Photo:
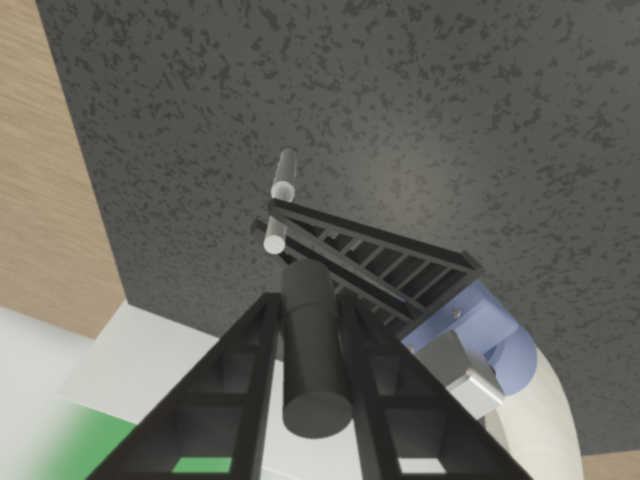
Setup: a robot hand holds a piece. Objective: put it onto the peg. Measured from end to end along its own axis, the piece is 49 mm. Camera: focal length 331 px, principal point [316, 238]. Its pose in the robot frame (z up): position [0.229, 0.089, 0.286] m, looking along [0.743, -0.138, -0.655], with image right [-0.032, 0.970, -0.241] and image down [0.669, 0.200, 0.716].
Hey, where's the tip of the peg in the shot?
[274, 244]
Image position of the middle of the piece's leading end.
[306, 280]
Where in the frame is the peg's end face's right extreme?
[284, 245]
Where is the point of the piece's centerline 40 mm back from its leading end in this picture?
[314, 379]
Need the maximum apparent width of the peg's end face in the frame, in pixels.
21 px
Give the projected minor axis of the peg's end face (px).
18 px
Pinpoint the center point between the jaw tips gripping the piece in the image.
[309, 306]
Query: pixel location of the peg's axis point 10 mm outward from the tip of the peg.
[272, 257]
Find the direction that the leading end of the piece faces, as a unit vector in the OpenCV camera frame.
[-0.08, -0.43, 0.90]
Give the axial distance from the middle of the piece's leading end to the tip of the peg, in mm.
23.8 mm
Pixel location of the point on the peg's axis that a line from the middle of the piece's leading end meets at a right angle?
[268, 277]
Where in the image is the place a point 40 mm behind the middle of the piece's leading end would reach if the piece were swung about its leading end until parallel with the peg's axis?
[308, 379]
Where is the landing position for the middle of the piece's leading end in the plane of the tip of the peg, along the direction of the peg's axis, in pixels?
[305, 247]
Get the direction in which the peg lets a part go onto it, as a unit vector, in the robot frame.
[0.38, -0.25, -0.89]
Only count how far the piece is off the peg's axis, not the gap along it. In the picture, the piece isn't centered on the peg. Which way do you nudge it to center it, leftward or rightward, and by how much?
Leftward, 12.3 mm
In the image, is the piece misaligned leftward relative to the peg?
No
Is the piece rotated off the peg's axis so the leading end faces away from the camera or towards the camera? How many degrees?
0°
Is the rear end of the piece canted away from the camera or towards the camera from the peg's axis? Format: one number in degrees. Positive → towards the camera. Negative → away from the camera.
0
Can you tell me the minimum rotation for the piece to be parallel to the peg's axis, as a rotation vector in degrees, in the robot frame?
[2, 0, 1]
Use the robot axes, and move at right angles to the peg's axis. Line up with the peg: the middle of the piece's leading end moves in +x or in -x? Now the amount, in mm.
-x, 1.1 mm
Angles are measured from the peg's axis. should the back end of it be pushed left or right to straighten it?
left
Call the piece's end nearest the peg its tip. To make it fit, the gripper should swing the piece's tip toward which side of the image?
Right
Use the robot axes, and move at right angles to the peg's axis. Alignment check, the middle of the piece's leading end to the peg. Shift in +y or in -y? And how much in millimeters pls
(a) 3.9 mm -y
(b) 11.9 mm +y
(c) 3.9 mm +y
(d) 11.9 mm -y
d
